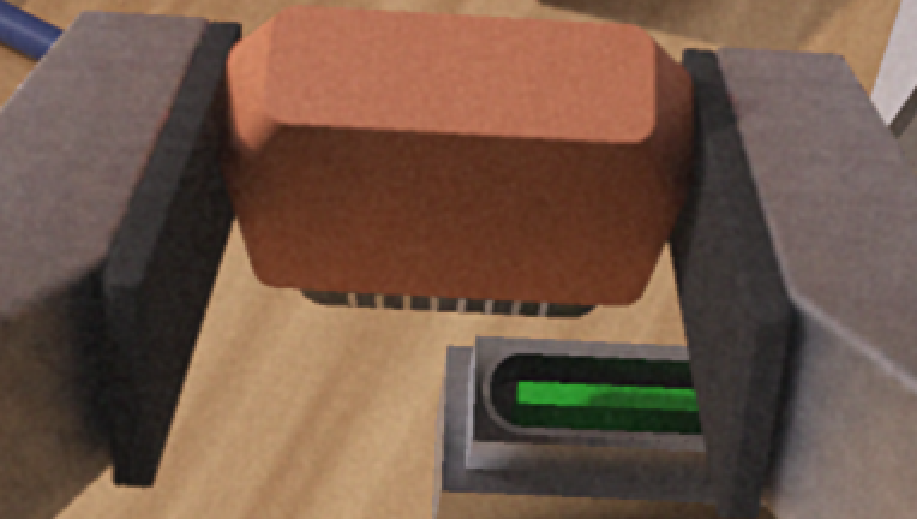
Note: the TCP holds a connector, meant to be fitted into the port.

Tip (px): [449, 275]
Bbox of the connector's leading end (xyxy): [296, 233, 602, 319]
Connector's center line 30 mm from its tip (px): [458, 113]
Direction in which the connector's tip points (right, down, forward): [-0.04, 0.45, 0.89]
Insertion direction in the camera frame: [-0.07, 0.48, 0.88]
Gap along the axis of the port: 15.8 mm
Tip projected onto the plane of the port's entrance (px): [440, 338]
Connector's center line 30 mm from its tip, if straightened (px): [472, 101]
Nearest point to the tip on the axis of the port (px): [662, 338]

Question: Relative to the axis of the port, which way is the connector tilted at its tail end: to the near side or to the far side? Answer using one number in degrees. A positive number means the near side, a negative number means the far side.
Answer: 2

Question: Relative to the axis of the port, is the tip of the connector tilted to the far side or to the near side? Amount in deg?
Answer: Far side, 2 degrees

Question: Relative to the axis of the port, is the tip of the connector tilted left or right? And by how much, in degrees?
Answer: Right, 1 degree

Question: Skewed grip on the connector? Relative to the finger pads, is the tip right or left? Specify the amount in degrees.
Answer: 0 degrees
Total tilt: 2 degrees
